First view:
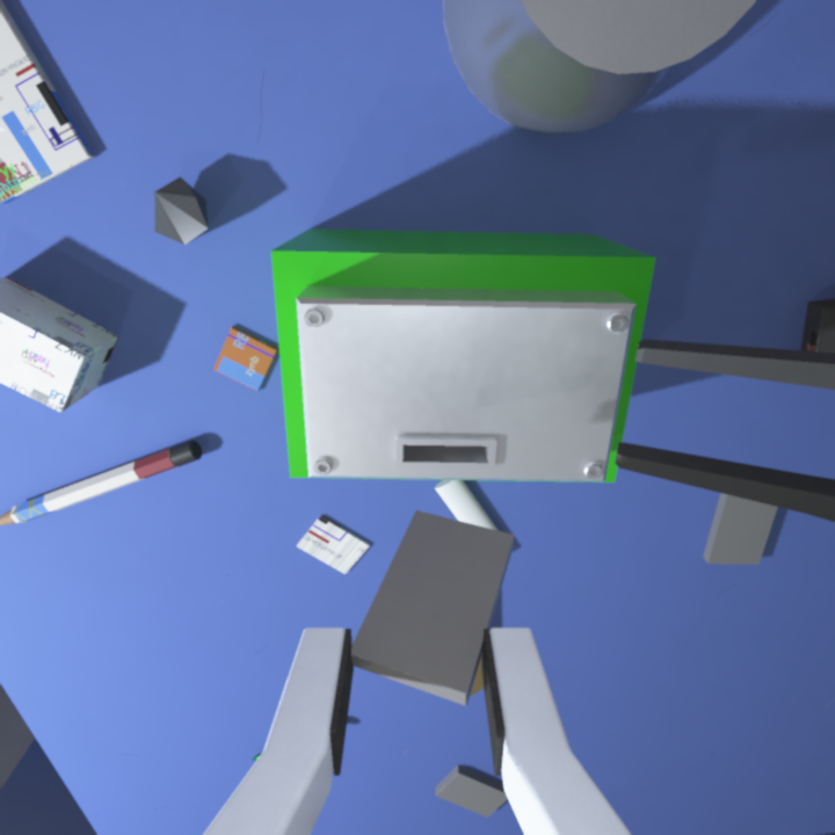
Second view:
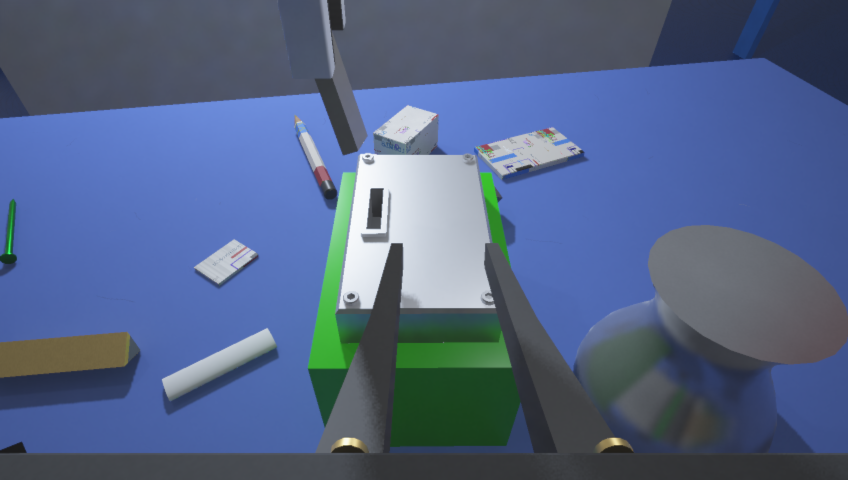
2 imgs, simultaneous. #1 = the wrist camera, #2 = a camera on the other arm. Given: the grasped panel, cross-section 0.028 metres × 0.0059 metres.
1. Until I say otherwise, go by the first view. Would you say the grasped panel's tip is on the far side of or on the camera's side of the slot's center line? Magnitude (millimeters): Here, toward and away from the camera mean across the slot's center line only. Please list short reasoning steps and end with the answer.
The first view: leading end at (464, 528), slot at (445, 454)
The second view: leading end at (356, 145), slot at (375, 207)
Let g be the gap along the axis, d the offset away from the first view's camera, and s the offset to the right in the first view
s ≈ 2.9 mm
In the first view it looks 21.0 mm out along the axis: 0.47 g + 0.89 d - 0.01 s = 21.0
In the second view it looks 24.4 mm out along the axis: 0.77 g - 0.03 d - 0.64 s = 24.4
Solving: g = 34.3 mm, d = 5.5 mm
Final answer: 5.5 mm to the far side
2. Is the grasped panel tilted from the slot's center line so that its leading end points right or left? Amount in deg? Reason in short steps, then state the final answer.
Leading end at (464, 528)
30 mm back along its center line: (427, 623)
If it were straight, that would be at (473, 604)
The difference has a component of 48.6 px left
At about 4.25 px/mm, that's 48.6 / 4.25 = 11.4 mm
Its rear end leans asin(11.4 / 30) = 22° that way, so its leading end points right
Final answer: 22° right
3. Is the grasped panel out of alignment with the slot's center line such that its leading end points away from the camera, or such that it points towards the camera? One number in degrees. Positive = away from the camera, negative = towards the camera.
-15
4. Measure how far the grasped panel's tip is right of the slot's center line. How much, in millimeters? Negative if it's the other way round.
2.9
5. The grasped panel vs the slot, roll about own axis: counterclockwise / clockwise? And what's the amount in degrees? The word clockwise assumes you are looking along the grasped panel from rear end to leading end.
1° counterclockwise
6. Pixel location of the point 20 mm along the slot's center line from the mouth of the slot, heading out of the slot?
(448, 485)
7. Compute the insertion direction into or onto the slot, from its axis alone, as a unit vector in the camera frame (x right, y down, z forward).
[0.00, -0.41, 0.91]
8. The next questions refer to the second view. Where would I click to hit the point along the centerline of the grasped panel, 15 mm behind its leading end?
(342, 107)
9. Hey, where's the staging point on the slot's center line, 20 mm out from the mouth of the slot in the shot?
(372, 170)
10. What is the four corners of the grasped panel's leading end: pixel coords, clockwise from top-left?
(354, 140), (368, 136), (358, 151), (342, 156)
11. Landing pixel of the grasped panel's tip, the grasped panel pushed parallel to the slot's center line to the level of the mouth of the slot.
(362, 213)
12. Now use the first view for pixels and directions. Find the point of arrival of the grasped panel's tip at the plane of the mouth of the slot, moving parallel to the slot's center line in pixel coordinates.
(456, 468)
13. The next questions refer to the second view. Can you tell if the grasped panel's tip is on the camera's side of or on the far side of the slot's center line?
camera's side
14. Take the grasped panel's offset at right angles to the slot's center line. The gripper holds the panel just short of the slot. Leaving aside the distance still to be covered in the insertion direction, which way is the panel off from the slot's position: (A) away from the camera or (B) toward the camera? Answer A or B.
B
